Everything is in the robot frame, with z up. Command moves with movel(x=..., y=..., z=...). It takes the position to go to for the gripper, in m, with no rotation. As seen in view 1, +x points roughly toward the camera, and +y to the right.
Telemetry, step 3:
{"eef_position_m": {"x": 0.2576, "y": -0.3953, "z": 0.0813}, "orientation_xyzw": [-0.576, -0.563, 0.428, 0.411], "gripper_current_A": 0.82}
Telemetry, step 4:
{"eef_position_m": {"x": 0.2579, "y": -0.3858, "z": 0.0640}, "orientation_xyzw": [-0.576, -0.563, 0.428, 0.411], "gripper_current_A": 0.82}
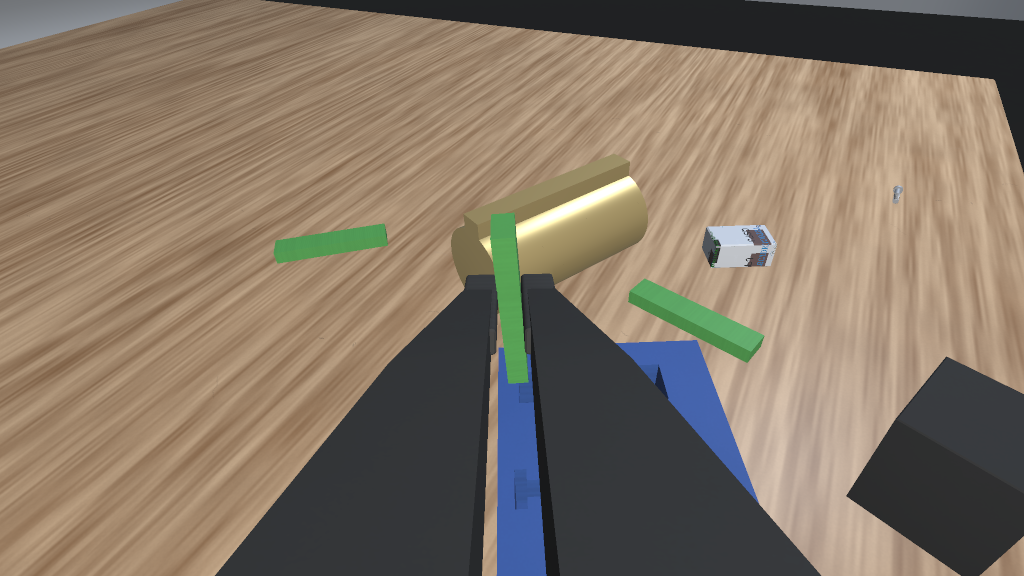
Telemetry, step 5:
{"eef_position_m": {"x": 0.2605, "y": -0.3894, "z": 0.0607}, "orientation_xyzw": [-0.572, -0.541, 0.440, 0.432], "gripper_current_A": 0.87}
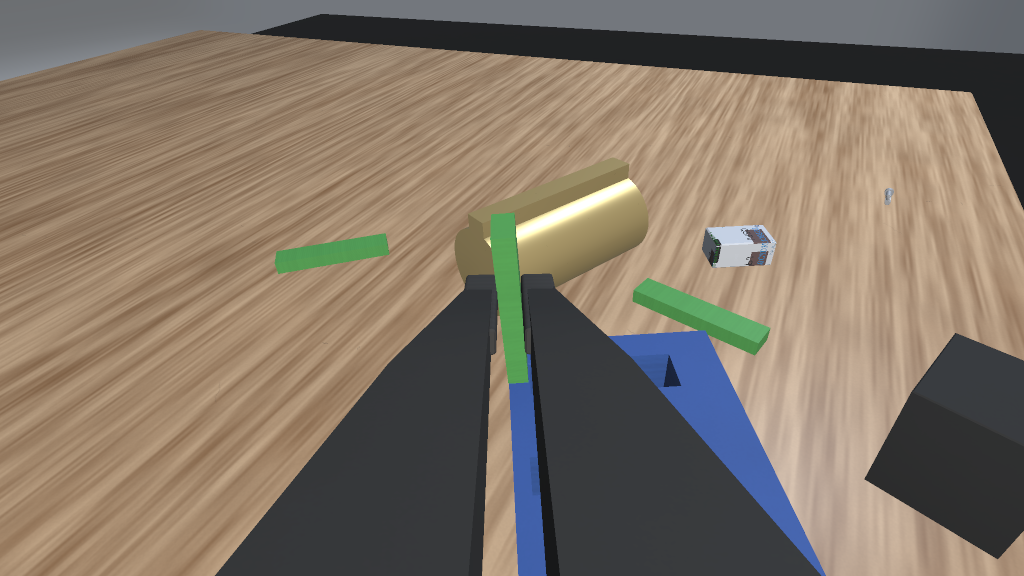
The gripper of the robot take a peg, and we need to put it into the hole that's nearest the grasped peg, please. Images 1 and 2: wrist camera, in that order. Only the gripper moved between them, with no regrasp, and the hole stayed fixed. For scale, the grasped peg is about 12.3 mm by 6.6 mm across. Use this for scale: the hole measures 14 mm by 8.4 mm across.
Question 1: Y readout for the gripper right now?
-0.3894
